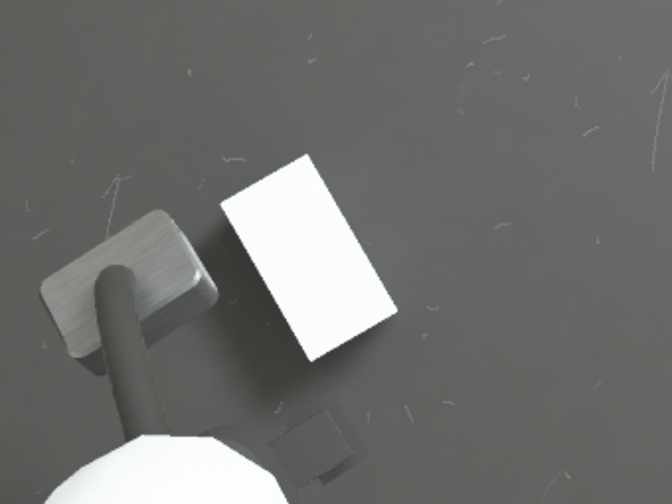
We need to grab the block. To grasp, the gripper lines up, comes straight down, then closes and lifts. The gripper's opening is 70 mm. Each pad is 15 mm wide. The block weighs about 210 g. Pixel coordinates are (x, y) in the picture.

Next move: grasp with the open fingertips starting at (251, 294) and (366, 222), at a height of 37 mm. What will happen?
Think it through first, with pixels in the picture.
Way in: clear.
The fingers overlap it by 14 mm from their tips.
Width at the pads: 50 mm
Once gripped, the pads press on it head-on.
Weight: about 210 g
Center of mass: (309, 260), 1 mm horizontally from the middle of where it's gripped
The pads can hold that.
Answer: It's held firmly, and lifts cleanly.
